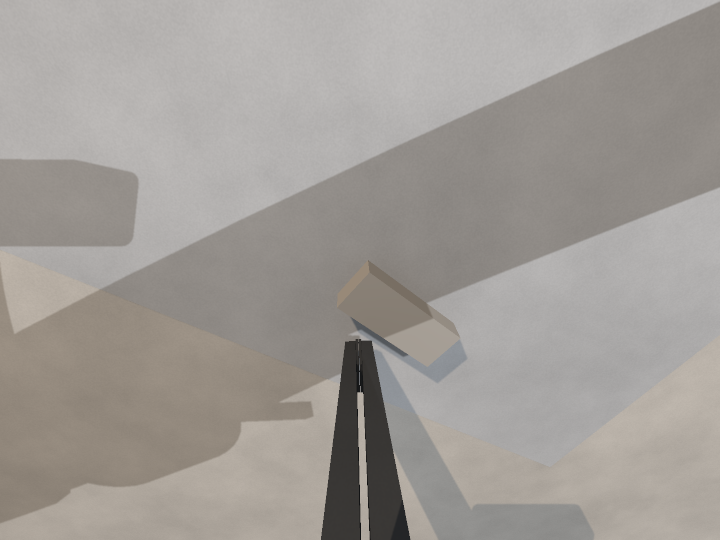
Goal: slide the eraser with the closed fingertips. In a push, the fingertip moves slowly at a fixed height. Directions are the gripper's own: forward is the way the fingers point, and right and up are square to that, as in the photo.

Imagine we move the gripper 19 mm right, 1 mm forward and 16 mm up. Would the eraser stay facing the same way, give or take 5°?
No.

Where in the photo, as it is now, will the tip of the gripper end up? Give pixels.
[401, 322]
